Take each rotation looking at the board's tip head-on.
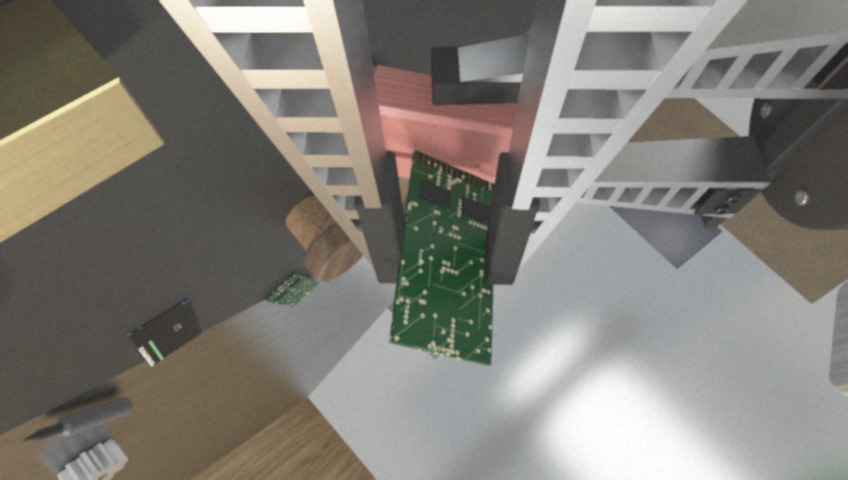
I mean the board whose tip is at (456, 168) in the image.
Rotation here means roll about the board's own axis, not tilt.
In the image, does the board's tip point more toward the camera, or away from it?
away

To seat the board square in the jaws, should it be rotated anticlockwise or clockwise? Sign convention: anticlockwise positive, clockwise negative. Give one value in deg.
-31.3

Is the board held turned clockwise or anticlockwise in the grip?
anticlockwise
